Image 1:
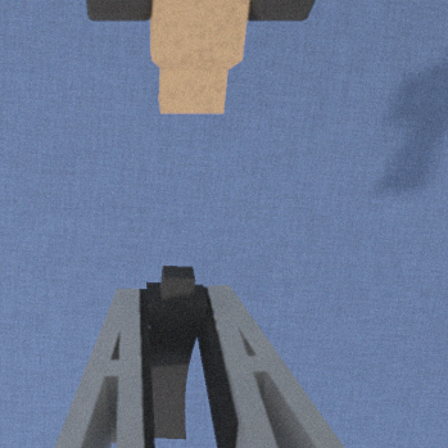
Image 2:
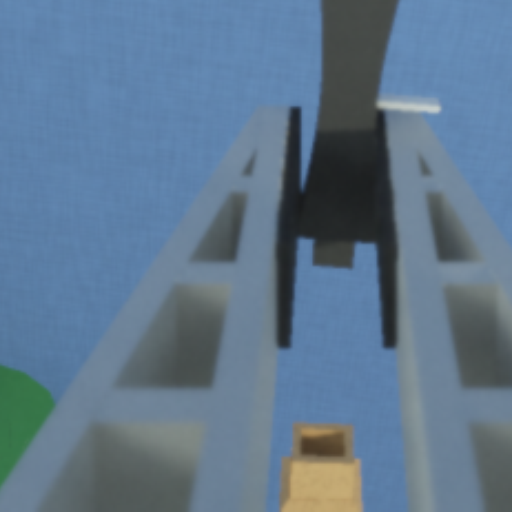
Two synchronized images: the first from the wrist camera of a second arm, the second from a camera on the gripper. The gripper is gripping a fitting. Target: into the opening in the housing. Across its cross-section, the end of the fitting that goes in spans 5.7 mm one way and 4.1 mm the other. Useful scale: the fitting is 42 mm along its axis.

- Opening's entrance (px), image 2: (323, 442)
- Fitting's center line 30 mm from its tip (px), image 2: (352, 57)
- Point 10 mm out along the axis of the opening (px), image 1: (185, 170)
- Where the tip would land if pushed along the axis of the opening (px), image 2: (322, 441)
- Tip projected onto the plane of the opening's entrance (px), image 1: (189, 106)
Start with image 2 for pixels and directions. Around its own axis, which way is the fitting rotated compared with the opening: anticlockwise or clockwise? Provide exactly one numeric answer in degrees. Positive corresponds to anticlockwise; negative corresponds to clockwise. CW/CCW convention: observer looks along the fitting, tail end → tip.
0
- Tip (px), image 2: (332, 259)
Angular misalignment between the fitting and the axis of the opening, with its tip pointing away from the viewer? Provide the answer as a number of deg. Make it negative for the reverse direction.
-1
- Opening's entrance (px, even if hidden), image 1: (189, 106)
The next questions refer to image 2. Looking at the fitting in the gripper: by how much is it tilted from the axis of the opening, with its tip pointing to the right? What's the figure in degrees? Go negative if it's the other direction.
-2
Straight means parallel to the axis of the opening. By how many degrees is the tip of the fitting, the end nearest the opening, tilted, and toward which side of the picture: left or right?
2° to the left
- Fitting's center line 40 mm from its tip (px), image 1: (161, 420)
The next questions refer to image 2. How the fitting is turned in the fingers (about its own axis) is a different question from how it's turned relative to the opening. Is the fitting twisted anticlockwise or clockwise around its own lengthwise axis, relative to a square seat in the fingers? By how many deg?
0°
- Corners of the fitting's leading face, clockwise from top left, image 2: (312, 249), (352, 252), (352, 269), (311, 266)
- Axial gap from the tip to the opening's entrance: 29.5 mm
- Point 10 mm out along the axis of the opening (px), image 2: (326, 382)
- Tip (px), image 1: (178, 271)
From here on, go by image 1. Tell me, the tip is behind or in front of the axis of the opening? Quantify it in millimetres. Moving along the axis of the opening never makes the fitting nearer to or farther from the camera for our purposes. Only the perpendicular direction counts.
Behind, 0.3 mm
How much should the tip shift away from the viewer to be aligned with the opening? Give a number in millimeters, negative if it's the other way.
-0.3
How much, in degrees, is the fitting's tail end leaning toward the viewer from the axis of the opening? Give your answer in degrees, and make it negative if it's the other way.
-1
